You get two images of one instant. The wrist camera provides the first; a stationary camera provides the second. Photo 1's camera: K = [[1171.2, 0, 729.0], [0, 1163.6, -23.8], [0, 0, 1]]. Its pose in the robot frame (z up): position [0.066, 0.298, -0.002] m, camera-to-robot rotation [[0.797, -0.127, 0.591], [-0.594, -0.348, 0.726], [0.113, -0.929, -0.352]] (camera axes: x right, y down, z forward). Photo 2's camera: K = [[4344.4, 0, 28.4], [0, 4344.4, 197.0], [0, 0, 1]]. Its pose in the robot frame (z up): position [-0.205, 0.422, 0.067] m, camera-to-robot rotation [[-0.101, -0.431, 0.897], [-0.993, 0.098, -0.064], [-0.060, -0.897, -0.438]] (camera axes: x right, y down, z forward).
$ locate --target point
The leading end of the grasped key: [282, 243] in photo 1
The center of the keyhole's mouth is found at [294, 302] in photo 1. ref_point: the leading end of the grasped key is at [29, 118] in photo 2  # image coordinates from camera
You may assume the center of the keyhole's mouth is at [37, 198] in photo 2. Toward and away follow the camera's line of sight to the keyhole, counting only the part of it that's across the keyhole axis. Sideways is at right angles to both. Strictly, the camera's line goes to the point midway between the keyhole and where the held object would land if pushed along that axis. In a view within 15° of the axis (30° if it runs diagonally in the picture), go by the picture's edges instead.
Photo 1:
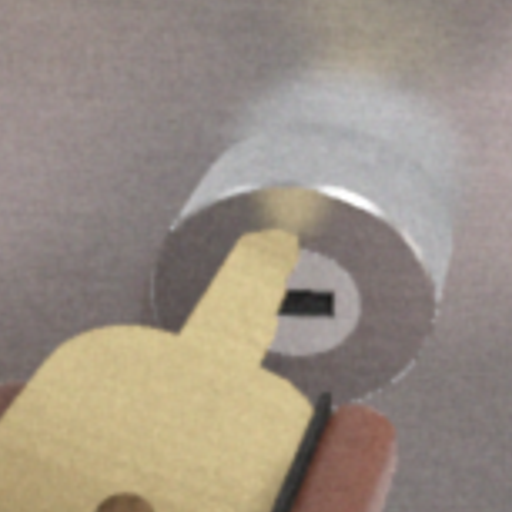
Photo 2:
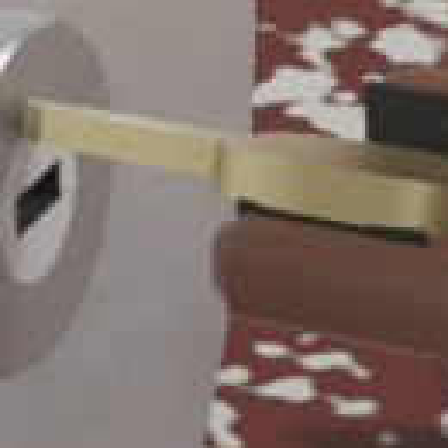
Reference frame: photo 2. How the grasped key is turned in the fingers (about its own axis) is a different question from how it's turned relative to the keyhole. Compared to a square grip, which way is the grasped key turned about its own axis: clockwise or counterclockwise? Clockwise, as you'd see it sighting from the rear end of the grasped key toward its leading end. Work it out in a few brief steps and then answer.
Across its leading end, its midline runs from [27, 136] to [31, 100]
Square in the fingers, that would run from [30, 134] to [28, 102]
So it's rolled about 22° clockwise
So: Clockwise
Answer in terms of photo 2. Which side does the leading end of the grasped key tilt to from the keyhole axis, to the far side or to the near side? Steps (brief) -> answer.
Leading end at [29, 118]
30 mm back along its center line: [385, 185]
If it were straight, that would be at [394, 174]
The difference has a component of 6.2 px to the near side
At about 4.7 px/mm, that's 6.2 / 4.7 = 1.3 mm
Its rear end leans asin(1.3 / 30) = 2° that way, so its leading end points to the far side
So: Far side
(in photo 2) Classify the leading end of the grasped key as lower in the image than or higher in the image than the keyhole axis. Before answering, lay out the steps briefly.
Leading end at [29, 118], keyhole at [37, 198]
Gap along the axis ≈ 0.2 mm
Pushed straight in, it lands at [26, 117]
Its miss has a component of 78.0 px toward the top of the picture
Scale that way ≈ 12.97 px/mm
Offset = 78.0 / 12.97 = 6.0 mm
So: Higher
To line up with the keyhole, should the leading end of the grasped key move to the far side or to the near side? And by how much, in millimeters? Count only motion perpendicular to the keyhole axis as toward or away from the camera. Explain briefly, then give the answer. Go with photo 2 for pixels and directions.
Photo 2: leading end at [29, 118], keyhole at [37, 198]
Photo 1: leading end at [282, 243], keyhole at [294, 302]
Let g be the gap along the axis, d the offset away from photo 2's camera, and s the offset downward in photo 2
s ≈ -6.0 mm
In photo 2 it looks -1.6 mm out along the axis: 0.91 g + 0.42 d = -1.6
In photo 1 it looks -3.3 mm across the axis (right is positive): 0.99 d - 0.16 s = -3.3
Solving: g = 0.2 mm, d = -4.3 mm
So: Far side, 4.3 mm
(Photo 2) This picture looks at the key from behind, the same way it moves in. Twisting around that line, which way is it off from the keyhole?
Clockwise.
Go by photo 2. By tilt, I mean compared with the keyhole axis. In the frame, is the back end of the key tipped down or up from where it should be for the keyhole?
down
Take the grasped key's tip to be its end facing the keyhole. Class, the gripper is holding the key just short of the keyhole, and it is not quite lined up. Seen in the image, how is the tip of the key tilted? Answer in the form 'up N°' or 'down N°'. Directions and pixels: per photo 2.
up 2°
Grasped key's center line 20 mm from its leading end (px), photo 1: [204, 379]
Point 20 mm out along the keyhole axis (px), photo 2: [275, 237]
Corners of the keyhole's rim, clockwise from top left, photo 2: [13, 200], [58, 157], [61, 197], [16, 240]
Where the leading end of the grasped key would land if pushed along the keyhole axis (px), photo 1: [283, 241]
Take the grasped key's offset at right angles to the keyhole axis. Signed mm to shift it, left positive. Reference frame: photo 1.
-3.5 mm
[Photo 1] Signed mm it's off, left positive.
3.5 mm
